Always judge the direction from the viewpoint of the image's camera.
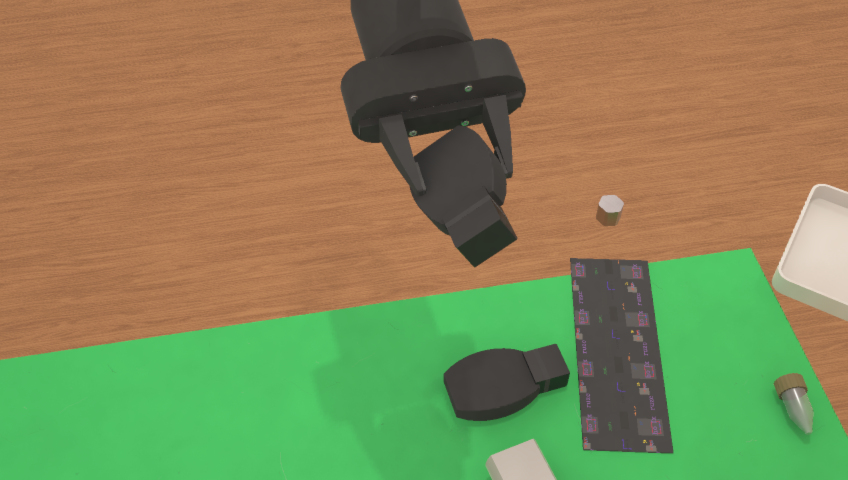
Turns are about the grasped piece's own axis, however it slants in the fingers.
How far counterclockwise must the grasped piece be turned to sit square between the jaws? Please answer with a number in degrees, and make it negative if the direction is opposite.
-29.6

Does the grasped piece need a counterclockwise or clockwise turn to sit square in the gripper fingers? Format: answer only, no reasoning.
Clockwise
